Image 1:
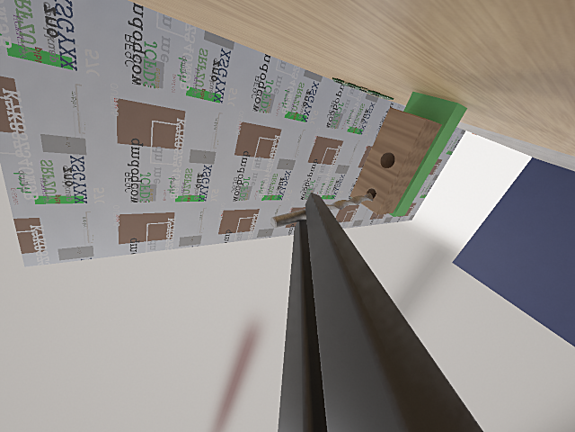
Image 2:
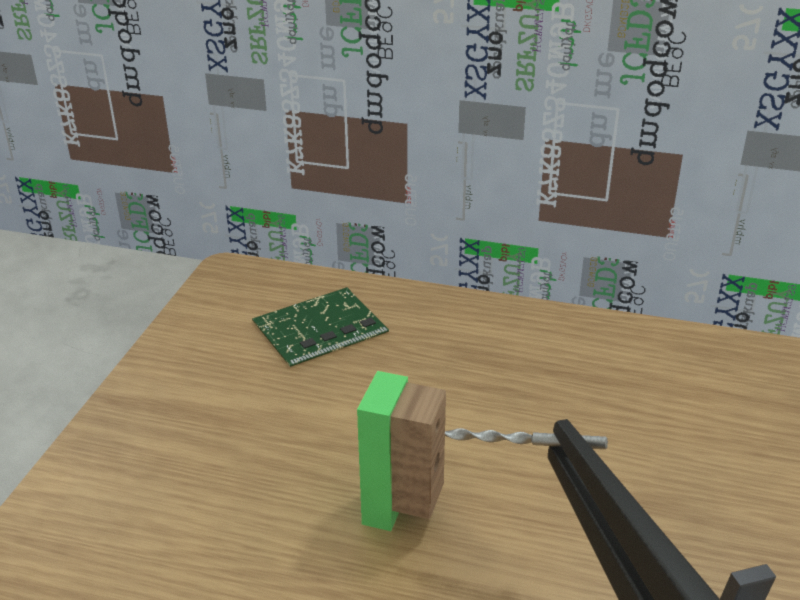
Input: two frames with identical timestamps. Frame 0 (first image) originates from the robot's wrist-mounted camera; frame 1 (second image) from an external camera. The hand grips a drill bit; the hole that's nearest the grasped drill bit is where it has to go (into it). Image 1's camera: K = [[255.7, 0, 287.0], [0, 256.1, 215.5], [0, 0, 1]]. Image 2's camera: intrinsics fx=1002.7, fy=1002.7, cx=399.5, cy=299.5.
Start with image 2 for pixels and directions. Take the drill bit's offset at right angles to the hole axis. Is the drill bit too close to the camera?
Yes.
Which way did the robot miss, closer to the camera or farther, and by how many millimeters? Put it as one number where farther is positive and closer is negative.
-3.1 mm
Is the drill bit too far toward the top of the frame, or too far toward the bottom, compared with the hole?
Too far toward the bottom
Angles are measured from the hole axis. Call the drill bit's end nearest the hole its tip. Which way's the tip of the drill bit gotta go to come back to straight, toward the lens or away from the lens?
Toward
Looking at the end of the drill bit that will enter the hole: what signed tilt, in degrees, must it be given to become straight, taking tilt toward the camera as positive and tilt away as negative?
7°
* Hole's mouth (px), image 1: (371,193)
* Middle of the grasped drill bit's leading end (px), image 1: (370,197)
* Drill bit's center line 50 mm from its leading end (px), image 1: (309,213)
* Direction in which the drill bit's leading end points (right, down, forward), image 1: [0.82, -0.21, 0.53]
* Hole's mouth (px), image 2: (437,426)
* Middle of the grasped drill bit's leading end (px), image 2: (446,433)
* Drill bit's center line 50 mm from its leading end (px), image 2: (555,440)
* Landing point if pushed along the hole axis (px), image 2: (435,431)
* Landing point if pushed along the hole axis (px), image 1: (375,196)
